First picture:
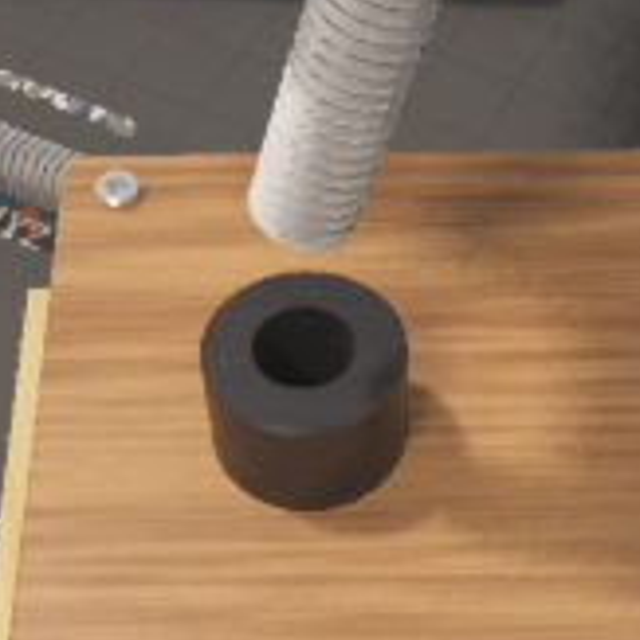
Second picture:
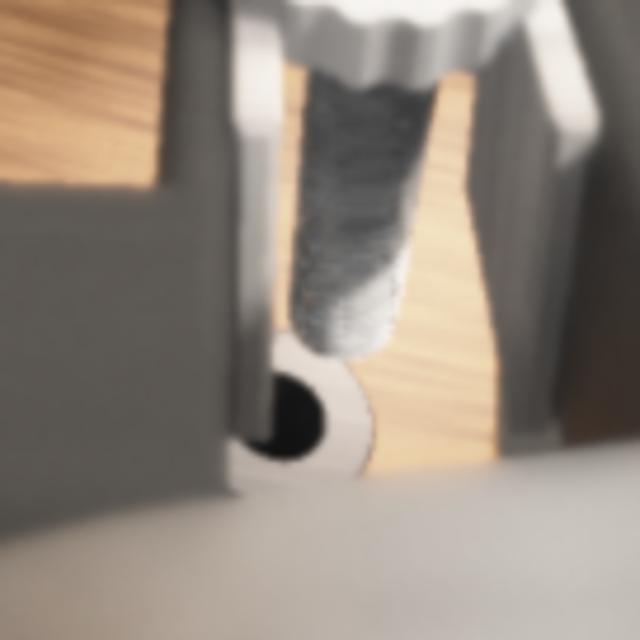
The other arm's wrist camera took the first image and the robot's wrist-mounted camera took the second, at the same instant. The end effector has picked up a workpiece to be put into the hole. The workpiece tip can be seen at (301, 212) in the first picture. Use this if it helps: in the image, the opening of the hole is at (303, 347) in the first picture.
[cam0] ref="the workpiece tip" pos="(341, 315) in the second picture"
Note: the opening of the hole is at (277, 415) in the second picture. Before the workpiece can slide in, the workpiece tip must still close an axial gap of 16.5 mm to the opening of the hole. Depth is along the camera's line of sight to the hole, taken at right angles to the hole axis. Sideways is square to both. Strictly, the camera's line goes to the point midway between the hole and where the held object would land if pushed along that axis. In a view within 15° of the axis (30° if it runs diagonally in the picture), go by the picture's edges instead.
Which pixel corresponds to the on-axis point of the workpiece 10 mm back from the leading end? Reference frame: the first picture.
(336, 110)

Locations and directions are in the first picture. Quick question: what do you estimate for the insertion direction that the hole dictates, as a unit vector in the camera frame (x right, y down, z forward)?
[-0.03, 0.55, 0.84]

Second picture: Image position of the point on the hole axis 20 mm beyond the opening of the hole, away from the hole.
(366, 303)

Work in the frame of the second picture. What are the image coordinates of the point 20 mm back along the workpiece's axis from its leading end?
(360, 169)

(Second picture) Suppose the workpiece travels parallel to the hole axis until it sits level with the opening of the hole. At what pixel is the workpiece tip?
(270, 407)

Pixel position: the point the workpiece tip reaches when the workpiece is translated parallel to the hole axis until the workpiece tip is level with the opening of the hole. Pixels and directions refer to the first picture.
(312, 352)

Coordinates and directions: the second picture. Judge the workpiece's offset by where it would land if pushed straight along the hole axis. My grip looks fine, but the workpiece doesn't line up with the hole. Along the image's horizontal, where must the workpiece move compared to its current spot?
To the right of it.

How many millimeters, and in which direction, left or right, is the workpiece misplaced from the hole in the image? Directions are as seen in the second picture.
1 mm, left

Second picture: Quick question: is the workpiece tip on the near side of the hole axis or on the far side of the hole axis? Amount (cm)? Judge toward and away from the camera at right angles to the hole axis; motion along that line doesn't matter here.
0.0 cm

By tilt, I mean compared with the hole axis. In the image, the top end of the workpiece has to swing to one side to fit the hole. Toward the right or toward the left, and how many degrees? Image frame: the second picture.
Toward the right, 13°

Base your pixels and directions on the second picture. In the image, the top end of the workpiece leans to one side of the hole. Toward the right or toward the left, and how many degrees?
Toward the left, 13°
